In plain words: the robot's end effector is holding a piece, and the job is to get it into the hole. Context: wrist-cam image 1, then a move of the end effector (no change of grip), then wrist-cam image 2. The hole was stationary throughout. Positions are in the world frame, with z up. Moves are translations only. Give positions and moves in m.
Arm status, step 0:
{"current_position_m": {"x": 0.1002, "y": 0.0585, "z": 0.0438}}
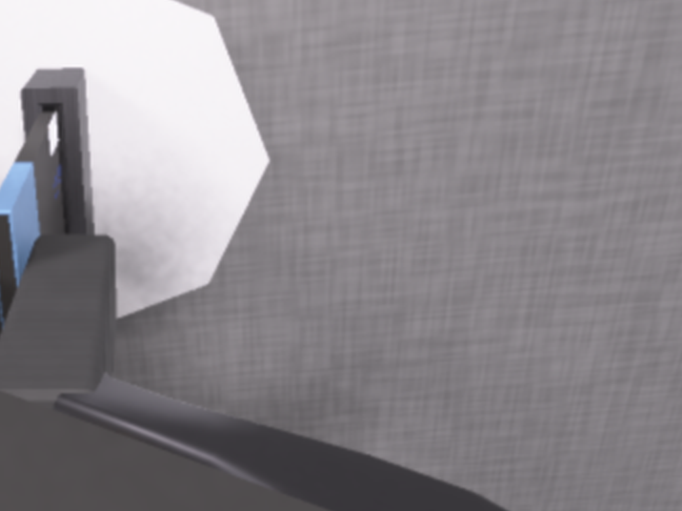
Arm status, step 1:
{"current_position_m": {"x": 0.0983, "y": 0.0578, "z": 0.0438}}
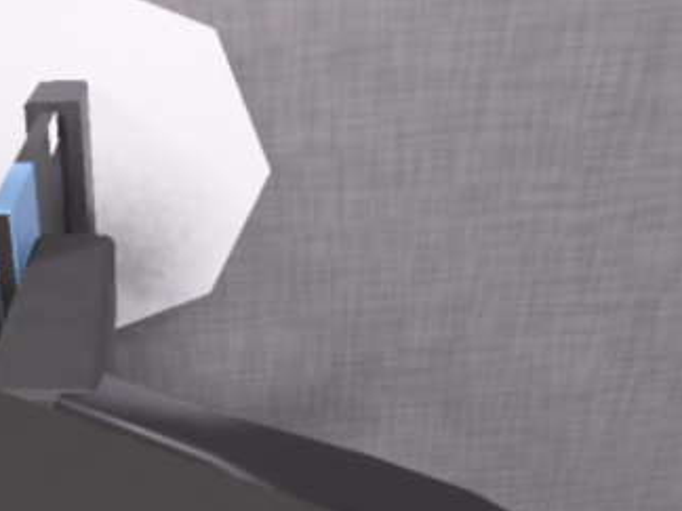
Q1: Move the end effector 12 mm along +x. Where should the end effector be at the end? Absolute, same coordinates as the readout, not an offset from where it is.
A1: {"x": 0.1103, "y": 0.0578, "z": 0.0438}
